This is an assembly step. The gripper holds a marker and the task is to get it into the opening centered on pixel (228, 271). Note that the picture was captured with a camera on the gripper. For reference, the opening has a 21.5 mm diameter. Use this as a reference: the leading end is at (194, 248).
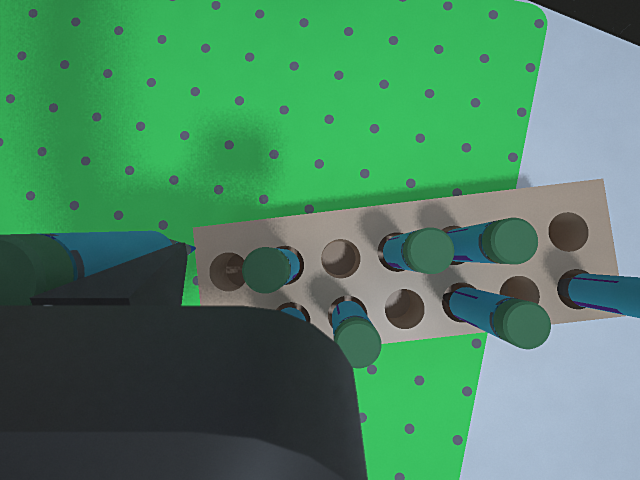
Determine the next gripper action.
Tilt the marker's tail end 5.1 degrees up in the image, pivoting on its leading end. Shift the marker 12.8 mm down in the image and 6.8 mm toward the camera. Then push it straight in.
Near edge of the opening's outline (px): (248, 270)
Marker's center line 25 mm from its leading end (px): (165, 252)
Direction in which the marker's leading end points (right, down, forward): [0.04, -0.04, 1.00]
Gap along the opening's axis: 28.3 mm
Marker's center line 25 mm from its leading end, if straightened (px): (166, 246)
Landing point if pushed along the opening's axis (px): (215, 249)
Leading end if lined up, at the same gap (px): (209, 275)
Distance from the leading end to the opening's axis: 14.5 mm
